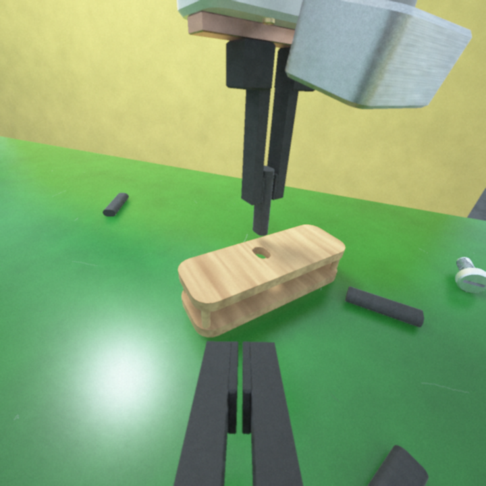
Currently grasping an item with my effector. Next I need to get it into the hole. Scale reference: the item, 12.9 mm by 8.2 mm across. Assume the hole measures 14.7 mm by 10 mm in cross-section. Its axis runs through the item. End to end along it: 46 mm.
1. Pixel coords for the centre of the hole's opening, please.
(261, 252)

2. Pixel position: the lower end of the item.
(260, 231)

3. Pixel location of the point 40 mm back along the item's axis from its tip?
(264, 177)

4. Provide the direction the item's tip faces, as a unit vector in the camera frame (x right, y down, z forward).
[-0.03, 0.83, 0.56]

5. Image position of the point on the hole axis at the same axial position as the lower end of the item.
(262, 243)

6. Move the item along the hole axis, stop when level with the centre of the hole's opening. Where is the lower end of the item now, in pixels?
(259, 240)

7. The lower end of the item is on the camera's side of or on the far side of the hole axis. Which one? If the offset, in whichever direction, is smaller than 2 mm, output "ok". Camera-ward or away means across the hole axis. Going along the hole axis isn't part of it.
far side
